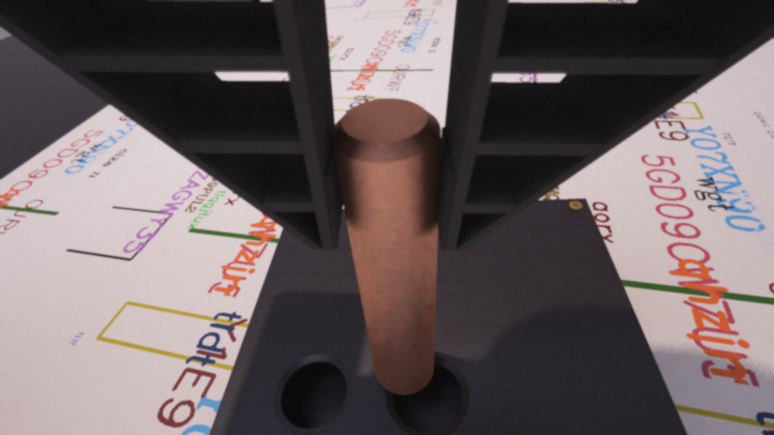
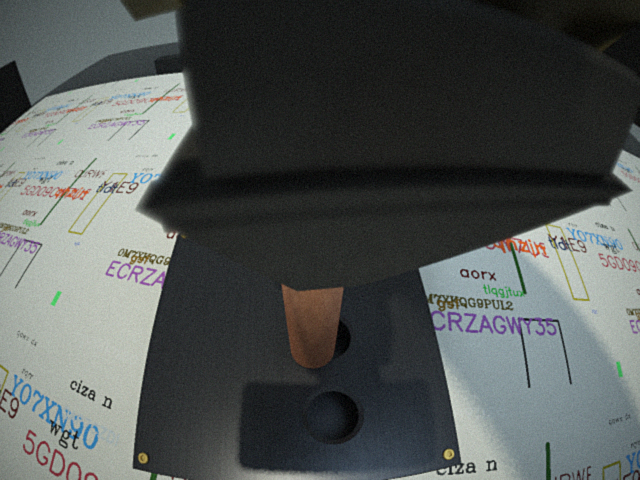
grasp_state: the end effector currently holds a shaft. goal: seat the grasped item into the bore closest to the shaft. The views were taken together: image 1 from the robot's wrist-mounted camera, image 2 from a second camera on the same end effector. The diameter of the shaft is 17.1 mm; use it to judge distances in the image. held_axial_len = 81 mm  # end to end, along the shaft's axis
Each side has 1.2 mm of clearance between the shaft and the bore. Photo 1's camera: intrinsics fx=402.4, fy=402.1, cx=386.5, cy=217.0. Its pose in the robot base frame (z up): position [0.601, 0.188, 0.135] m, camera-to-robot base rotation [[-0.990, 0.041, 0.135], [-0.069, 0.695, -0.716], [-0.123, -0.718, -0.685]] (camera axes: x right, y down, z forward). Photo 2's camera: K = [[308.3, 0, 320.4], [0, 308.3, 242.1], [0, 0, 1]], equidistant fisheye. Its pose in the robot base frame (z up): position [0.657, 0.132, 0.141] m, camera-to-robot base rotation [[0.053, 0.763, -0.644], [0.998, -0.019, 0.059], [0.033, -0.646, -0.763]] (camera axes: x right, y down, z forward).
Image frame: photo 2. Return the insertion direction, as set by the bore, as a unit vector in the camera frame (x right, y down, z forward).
[-0.03, 0.65, 0.76]
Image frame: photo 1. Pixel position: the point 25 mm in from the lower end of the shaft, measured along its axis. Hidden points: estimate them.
(400, 321)
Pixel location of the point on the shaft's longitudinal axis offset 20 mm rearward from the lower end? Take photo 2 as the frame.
(312, 327)
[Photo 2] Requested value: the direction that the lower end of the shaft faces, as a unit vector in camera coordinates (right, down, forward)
[-0.02, 0.69, 0.73]
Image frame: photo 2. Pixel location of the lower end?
(312, 350)
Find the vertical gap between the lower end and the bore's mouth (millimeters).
1.7
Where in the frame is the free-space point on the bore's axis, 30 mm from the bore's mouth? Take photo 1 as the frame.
(419, 339)
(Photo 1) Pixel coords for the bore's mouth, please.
(427, 393)
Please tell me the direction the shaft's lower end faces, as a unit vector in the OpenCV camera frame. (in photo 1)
[0.07, 0.72, 0.69]
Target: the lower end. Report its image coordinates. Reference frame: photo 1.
(404, 368)
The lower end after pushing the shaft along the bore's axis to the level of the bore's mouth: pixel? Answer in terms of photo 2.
(312, 351)
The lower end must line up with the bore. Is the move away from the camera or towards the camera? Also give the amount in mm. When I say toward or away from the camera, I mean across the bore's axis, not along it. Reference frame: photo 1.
7.7 mm towards
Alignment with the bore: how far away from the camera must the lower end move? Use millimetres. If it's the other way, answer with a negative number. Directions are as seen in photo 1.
-7.7
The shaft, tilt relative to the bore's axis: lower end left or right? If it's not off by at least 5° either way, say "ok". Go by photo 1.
ok
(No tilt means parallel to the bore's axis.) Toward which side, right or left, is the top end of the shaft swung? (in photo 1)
right
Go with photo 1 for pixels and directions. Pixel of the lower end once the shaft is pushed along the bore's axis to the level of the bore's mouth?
(404, 370)
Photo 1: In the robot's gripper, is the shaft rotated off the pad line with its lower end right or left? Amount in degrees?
4° right
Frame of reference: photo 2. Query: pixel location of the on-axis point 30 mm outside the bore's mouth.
(332, 301)
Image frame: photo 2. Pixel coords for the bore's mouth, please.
(327, 336)
